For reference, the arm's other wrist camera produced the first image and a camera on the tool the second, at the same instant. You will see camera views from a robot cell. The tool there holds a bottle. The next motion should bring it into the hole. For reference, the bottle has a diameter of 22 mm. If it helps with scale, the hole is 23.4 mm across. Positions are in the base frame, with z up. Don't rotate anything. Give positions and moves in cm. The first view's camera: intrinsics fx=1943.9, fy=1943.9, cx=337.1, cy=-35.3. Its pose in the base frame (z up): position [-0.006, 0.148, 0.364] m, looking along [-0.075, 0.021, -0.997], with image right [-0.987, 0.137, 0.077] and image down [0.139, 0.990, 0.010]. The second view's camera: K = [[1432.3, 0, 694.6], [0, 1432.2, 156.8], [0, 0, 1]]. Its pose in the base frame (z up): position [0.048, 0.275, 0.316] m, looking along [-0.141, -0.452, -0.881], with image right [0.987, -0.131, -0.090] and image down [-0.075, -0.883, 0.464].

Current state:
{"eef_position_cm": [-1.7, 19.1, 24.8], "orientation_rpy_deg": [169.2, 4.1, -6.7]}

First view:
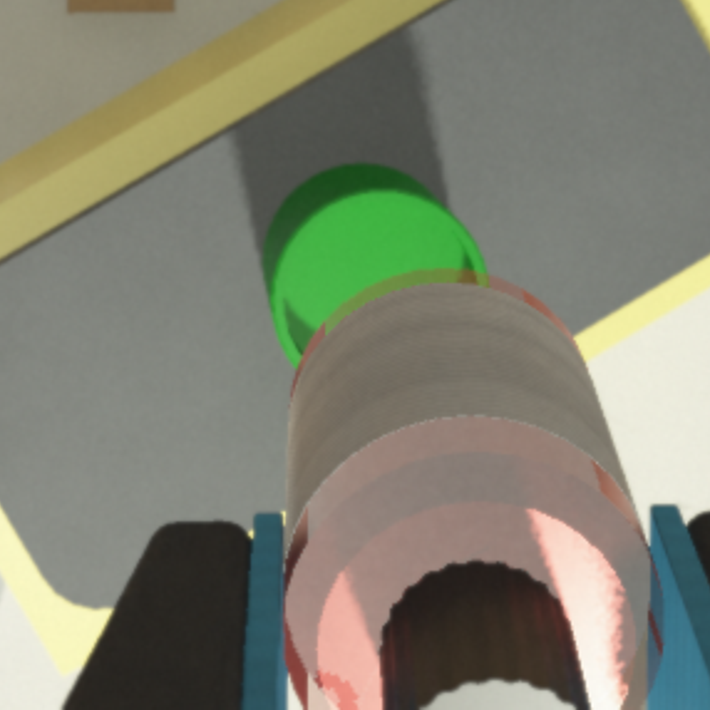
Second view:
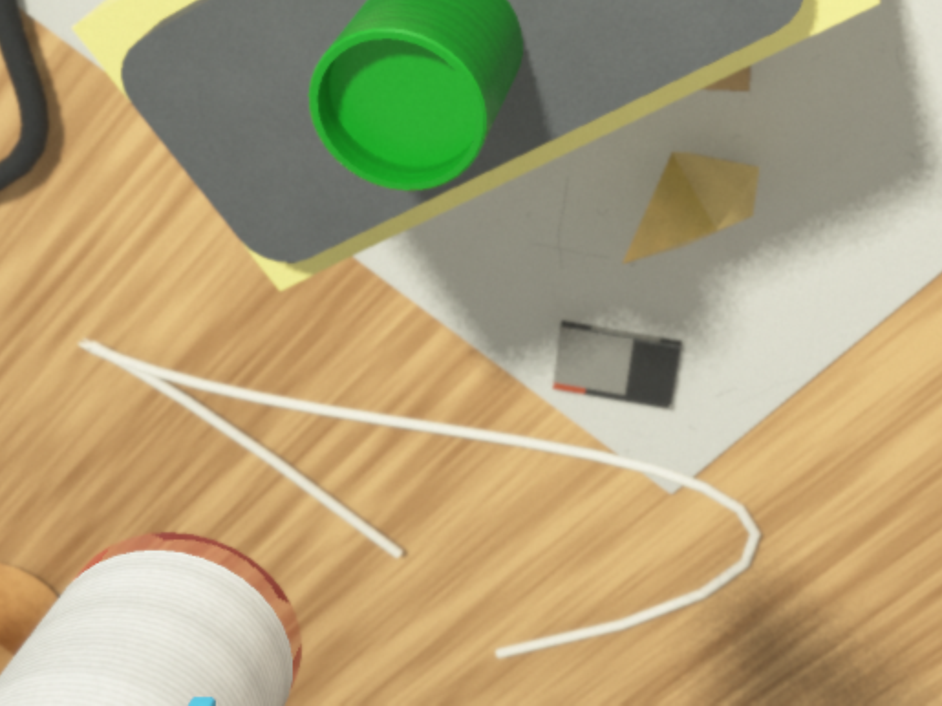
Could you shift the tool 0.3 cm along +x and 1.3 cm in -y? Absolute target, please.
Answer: [-1.4, 17.8, 24.8]
